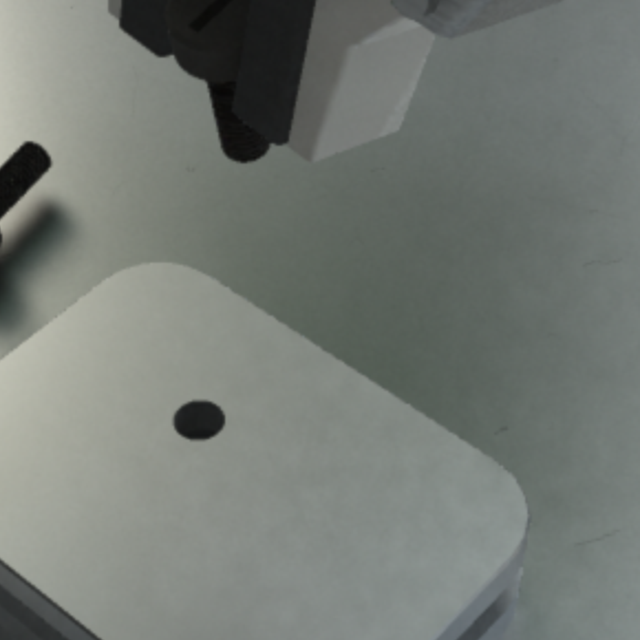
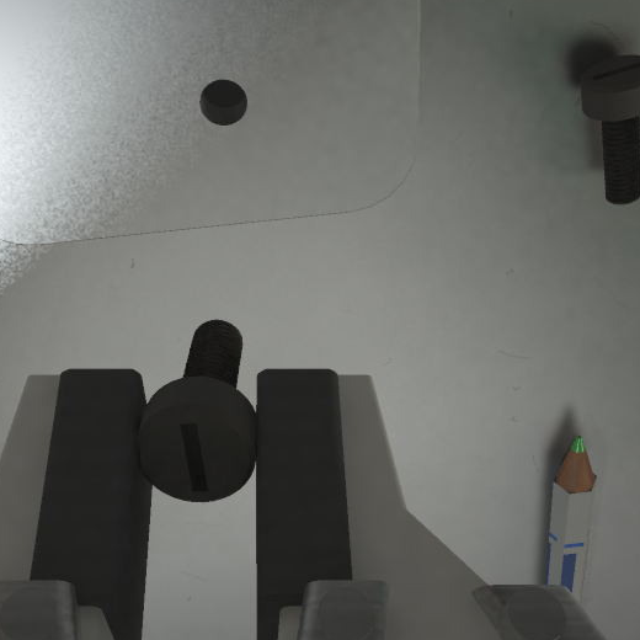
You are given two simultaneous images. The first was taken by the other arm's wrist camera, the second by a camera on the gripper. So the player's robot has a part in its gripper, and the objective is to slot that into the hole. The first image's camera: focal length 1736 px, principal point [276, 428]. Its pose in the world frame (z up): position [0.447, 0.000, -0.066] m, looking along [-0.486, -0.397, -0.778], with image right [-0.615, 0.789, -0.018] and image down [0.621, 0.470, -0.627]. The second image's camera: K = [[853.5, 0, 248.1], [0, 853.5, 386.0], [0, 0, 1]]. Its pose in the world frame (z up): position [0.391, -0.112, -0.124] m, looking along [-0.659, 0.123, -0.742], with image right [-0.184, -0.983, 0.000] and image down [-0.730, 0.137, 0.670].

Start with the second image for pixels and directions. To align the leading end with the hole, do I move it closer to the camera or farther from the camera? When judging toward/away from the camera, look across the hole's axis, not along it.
closer
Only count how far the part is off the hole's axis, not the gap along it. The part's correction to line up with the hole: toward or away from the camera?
Toward
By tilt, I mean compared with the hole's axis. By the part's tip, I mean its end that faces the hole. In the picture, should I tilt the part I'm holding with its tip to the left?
Yes
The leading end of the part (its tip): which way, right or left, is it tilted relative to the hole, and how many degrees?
Right, 4°
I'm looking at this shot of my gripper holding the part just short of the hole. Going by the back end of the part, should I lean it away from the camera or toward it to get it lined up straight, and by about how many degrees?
Away from the camera, 11°
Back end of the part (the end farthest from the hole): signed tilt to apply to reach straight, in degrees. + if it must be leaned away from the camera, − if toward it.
11°
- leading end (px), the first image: [246, 143]
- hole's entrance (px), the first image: [199, 420]
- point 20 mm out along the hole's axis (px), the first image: [190, 317]
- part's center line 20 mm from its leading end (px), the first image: [221, 25]
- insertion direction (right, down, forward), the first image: [0.02, 0.63, 0.78]
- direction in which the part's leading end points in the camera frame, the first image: [0.11, 0.48, 0.87]
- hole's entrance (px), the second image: [223, 102]
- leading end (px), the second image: [217, 341]
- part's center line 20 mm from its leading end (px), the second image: [198, 440]
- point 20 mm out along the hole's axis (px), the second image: [220, 169]
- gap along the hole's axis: 42 mm
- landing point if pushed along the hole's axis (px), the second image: [225, 166]
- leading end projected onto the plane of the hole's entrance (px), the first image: [256, 380]
